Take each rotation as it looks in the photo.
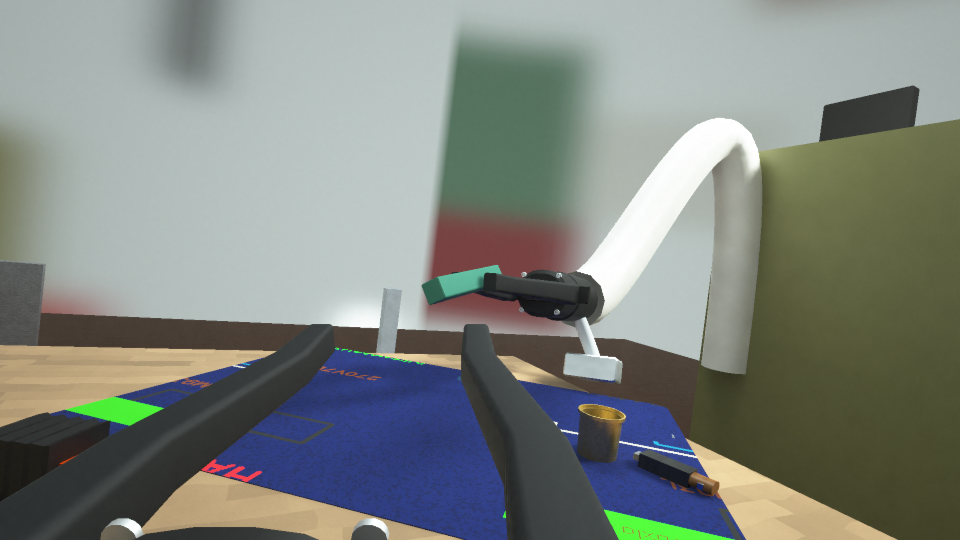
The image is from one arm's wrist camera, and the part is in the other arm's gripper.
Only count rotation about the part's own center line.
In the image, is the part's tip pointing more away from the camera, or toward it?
toward
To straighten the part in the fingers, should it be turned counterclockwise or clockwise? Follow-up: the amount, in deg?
24 degrees clockwise
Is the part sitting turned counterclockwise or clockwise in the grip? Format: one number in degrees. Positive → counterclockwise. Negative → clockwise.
24
